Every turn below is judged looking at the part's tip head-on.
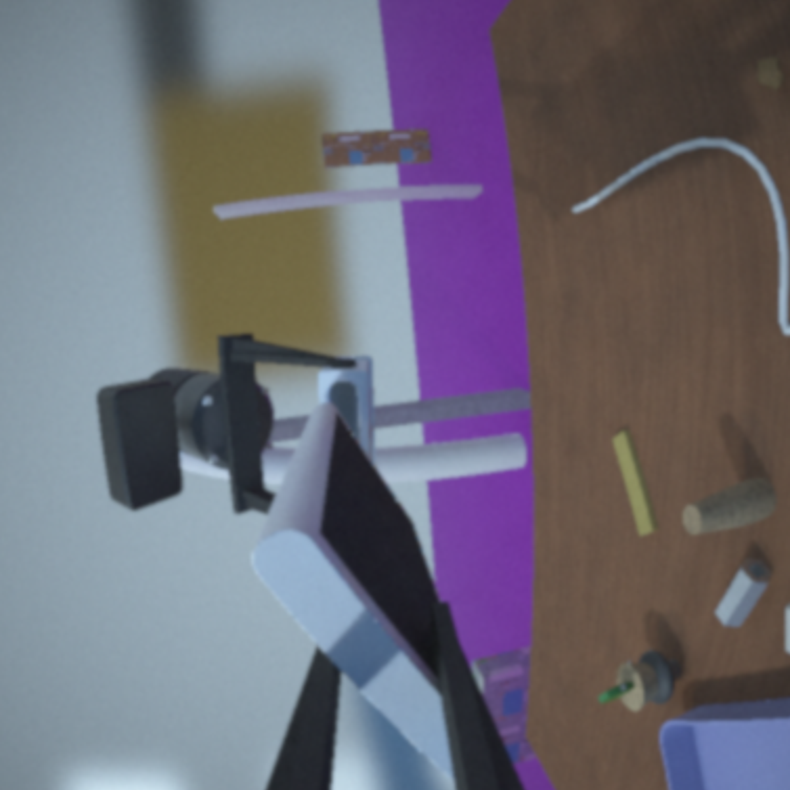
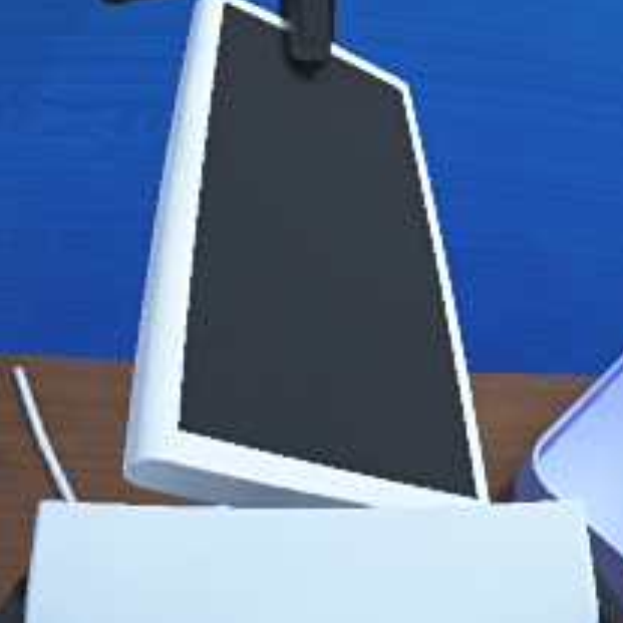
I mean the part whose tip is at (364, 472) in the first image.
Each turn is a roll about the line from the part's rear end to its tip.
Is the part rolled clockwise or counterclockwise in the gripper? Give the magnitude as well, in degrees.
clockwise, 32 degrees
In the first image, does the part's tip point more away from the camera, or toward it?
away
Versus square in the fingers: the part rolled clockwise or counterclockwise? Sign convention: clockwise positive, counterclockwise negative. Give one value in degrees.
32
